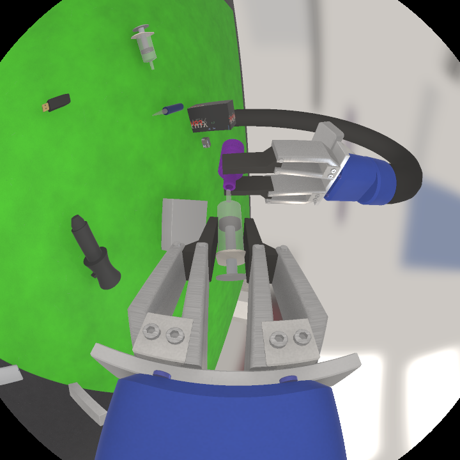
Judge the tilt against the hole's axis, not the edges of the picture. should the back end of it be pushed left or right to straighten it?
left
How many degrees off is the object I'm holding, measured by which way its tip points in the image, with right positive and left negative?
-6°
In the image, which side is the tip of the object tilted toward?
Left
